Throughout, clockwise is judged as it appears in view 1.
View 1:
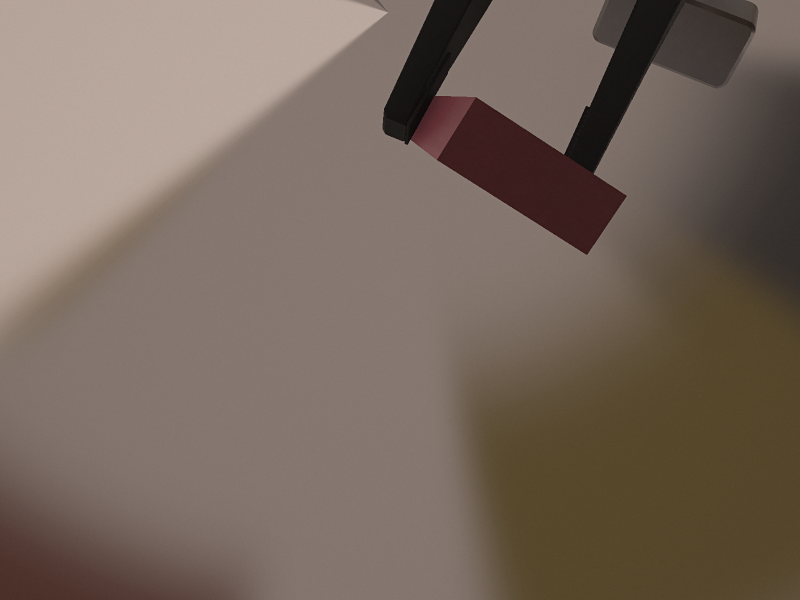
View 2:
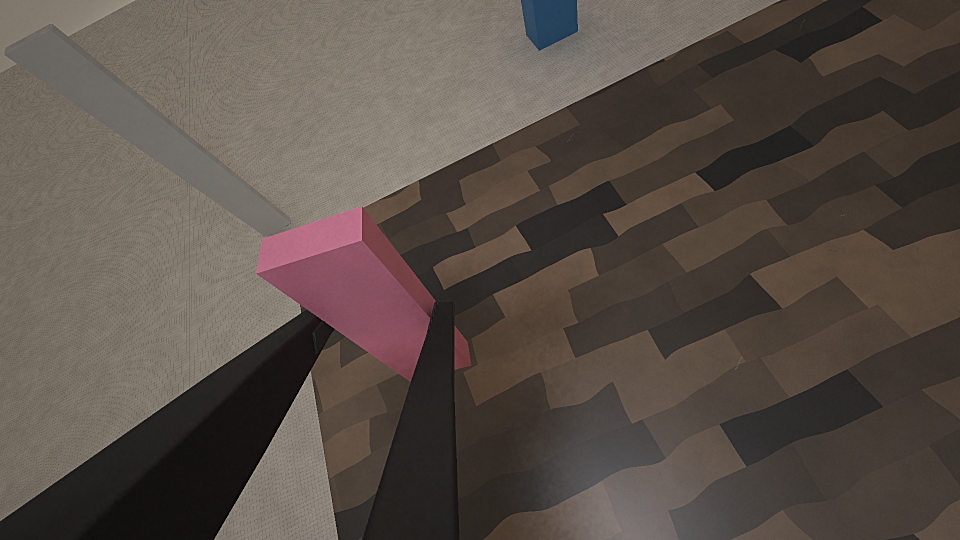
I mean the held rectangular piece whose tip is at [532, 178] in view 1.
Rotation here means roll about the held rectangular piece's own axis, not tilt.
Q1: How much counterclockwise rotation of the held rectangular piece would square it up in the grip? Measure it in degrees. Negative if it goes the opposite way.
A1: 10
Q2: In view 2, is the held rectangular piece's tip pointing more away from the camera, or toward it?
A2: away
